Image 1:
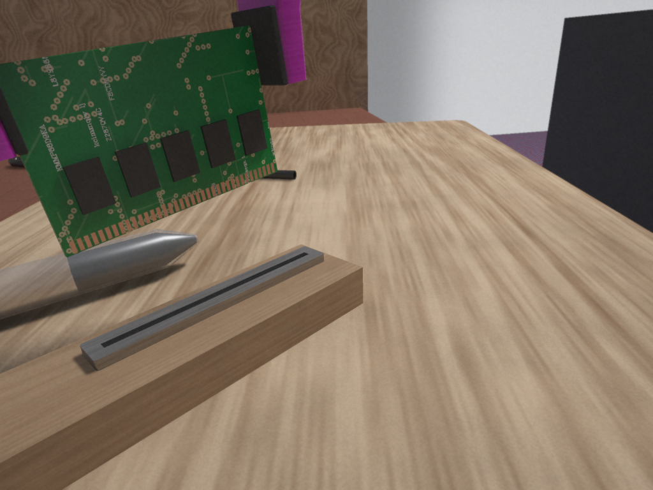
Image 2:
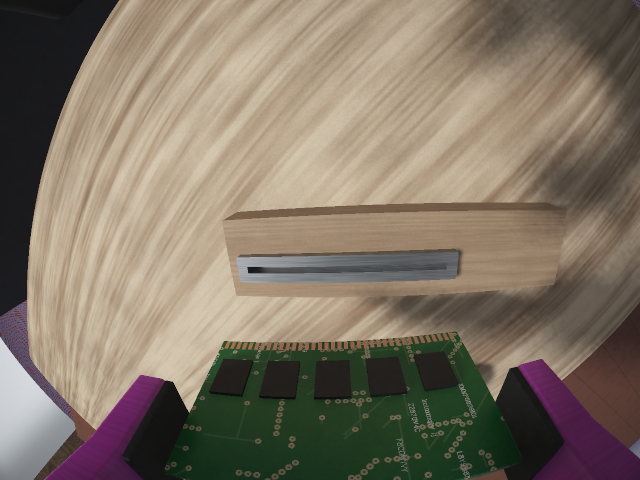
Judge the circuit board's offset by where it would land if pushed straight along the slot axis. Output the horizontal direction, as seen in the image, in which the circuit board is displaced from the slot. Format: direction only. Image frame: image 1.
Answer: left
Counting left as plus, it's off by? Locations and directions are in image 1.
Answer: 6.3 mm
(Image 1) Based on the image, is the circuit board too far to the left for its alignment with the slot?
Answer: Yes
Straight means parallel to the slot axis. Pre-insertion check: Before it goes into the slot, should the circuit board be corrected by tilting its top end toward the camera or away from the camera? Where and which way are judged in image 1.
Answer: Its top end should be tilted 2° away from the camera.
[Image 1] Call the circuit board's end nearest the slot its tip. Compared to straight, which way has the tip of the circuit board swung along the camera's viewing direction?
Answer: Away from the camera
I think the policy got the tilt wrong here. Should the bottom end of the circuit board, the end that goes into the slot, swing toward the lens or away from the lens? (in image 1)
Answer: toward
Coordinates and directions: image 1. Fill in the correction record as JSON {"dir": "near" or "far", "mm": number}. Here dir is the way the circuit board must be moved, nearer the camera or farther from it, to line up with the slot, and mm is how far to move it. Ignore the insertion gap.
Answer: {"dir": "near", "mm": 12.4}
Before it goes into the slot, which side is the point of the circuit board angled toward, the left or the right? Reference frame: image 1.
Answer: It's angled toward the right.
